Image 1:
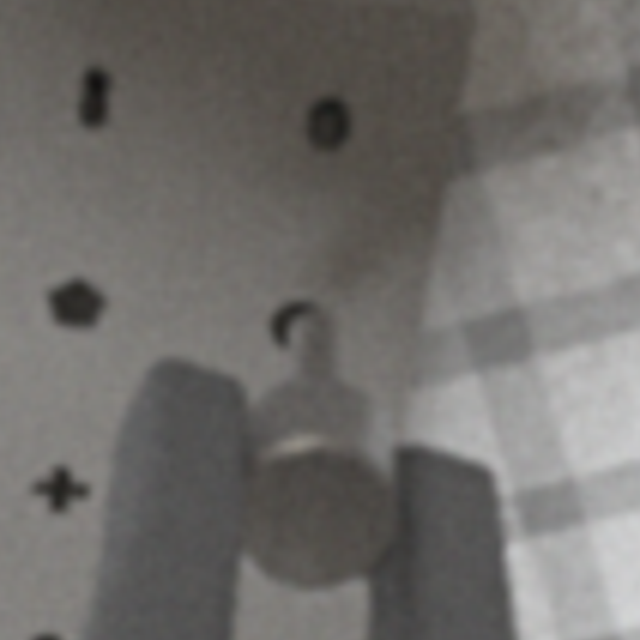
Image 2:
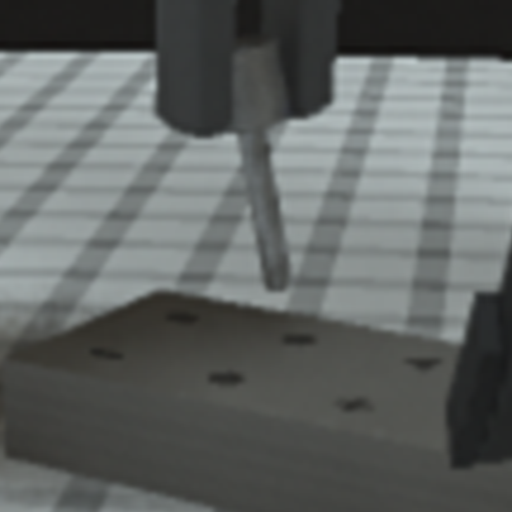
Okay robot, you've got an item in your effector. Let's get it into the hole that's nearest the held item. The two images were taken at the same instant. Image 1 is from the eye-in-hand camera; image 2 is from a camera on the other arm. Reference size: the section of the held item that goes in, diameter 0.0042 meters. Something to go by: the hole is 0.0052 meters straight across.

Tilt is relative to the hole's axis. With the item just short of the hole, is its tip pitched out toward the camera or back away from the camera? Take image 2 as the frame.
Out toward the camera
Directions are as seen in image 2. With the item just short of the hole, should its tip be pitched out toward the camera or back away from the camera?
Back away from the camera
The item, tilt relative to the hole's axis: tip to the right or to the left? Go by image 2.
right
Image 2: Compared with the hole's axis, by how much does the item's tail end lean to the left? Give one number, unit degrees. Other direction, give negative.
10.1
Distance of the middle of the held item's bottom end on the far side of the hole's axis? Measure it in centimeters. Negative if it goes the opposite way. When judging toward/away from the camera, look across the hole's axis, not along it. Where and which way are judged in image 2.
0.25
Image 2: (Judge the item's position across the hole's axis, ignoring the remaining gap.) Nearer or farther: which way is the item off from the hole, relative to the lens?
Farther
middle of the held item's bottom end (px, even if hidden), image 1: [315, 332]
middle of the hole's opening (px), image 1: [299, 327]
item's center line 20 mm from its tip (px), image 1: [314, 429]
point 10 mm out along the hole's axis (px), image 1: [301, 389]
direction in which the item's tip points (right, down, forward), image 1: [0.01, -0.31, 0.95]
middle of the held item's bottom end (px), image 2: [279, 288]
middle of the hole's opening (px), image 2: [299, 339]
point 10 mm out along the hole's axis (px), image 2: [299, 271]
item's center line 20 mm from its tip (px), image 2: [254, 149]
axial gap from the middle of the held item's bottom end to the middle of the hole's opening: 0.67 cm
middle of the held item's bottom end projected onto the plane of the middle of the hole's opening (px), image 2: [279, 334]
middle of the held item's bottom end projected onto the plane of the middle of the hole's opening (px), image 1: [313, 292]
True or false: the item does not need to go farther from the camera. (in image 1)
False
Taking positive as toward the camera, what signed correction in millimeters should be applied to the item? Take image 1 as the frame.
-3.4 mm
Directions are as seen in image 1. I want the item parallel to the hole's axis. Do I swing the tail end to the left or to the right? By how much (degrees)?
1.5° right
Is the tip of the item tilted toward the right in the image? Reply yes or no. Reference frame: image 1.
yes
